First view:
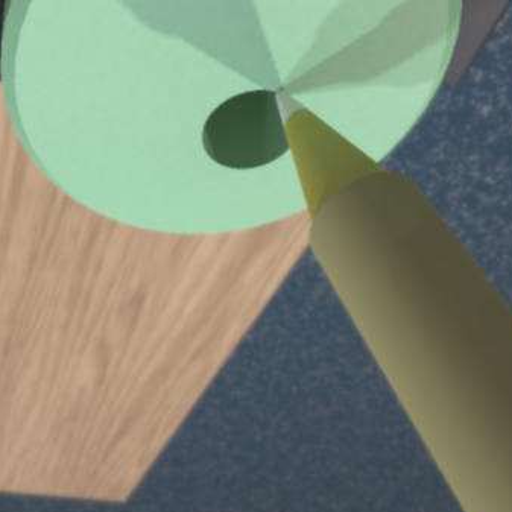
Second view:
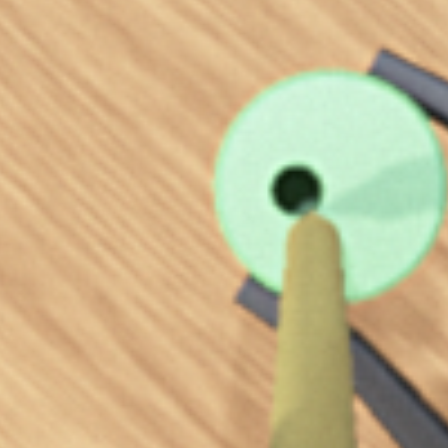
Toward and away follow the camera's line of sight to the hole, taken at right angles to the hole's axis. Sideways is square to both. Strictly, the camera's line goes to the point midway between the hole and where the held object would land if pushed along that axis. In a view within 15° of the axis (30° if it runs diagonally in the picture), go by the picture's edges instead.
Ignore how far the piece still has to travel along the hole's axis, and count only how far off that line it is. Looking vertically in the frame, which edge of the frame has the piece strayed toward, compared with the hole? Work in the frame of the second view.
The bottom edge

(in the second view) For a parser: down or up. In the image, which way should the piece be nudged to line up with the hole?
up

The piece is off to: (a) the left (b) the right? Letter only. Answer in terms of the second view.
b

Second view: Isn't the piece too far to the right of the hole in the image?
Yes

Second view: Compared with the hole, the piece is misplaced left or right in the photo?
Right

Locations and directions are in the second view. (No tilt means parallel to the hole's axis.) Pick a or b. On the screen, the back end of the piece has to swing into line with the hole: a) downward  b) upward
b
